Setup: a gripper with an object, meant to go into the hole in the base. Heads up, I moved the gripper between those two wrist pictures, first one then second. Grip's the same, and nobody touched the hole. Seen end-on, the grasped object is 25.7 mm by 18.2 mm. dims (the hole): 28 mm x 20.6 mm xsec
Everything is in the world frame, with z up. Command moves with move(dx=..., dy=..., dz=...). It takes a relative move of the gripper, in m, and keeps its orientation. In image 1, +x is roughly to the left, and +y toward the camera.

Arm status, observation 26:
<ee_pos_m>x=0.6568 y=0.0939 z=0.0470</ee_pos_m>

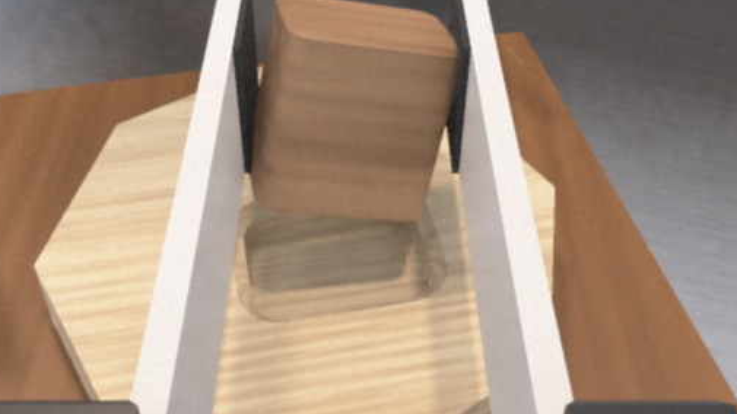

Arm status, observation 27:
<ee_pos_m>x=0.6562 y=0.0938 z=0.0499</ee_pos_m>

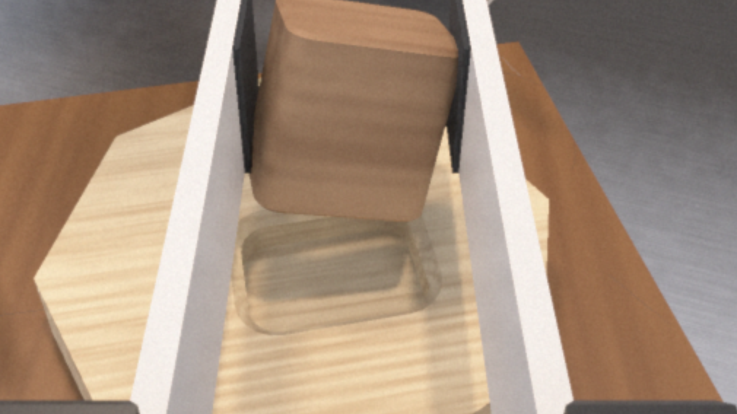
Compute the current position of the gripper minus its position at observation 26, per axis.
x=-0.0006 y=-0.0001 z=0.0029
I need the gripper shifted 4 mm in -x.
move(dx=-0.0040, dy=0.0000, dz=0.0000)
